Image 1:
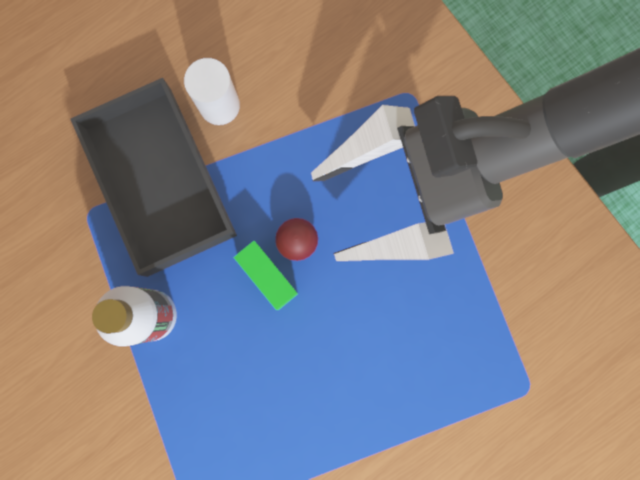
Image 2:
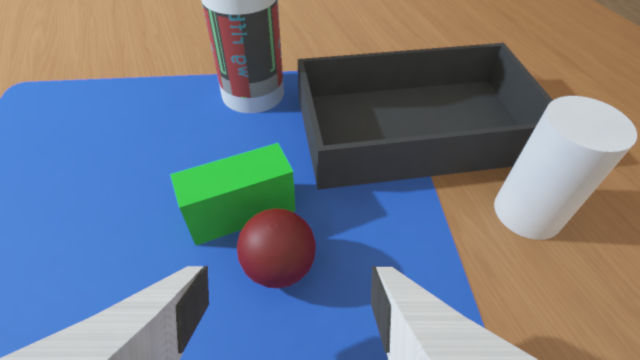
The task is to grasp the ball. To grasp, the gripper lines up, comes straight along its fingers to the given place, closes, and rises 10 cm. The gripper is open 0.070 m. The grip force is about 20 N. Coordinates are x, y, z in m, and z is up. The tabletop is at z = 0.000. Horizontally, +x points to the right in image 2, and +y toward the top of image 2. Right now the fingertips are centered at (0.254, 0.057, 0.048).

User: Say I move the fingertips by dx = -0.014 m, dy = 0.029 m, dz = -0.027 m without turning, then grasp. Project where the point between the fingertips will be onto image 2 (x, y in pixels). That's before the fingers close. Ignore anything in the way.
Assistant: (268, 256)

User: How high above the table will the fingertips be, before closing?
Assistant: 0.021 m

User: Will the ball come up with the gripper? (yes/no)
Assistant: yes

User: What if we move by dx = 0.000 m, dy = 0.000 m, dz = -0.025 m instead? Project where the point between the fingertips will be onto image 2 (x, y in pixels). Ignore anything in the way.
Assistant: (292, 308)
